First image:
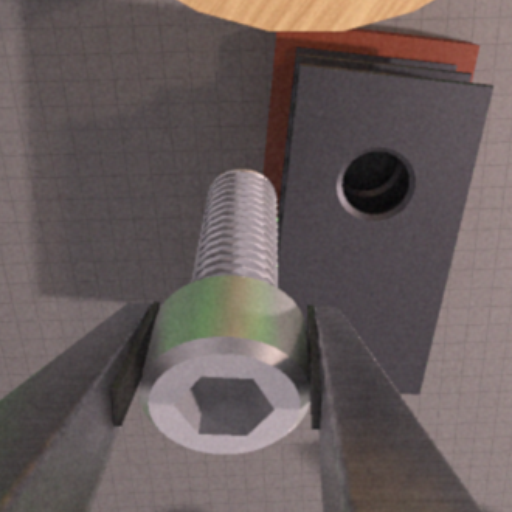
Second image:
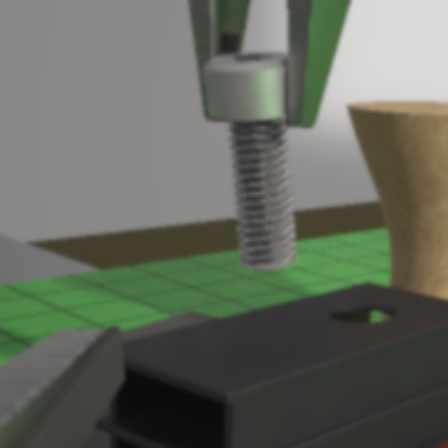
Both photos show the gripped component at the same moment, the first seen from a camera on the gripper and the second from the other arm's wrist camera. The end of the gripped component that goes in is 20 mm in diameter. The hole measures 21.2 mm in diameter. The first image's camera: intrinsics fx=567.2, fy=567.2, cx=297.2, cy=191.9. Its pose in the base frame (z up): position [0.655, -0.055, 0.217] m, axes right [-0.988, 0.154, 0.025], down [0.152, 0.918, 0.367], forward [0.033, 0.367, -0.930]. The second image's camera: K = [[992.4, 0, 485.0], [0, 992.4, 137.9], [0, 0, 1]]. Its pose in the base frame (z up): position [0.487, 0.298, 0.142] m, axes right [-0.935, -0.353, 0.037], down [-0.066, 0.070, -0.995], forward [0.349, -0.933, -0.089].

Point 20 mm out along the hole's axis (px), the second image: (362, 252)
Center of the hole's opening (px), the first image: (376, 185)

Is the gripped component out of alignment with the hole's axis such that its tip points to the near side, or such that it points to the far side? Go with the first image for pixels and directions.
Near side
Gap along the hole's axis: 11.2 mm
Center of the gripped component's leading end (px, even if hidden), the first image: (242, 197)
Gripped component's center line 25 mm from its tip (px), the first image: (237, 249)

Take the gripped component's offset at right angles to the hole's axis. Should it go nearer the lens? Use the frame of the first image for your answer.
No

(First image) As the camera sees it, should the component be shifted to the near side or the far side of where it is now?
the far side
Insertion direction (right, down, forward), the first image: [-0.03, -0.37, 0.93]

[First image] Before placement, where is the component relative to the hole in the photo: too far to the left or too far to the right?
It's too far to the left.

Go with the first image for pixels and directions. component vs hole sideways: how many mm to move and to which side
40.1 mm, right
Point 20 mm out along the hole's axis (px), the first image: (387, 210)
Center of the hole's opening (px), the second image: (360, 312)
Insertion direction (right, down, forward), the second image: [-0.04, 1.00, 0.09]
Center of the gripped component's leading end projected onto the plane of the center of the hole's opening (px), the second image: (268, 292)
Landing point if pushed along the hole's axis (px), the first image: (244, 183)
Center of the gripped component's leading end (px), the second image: (269, 261)
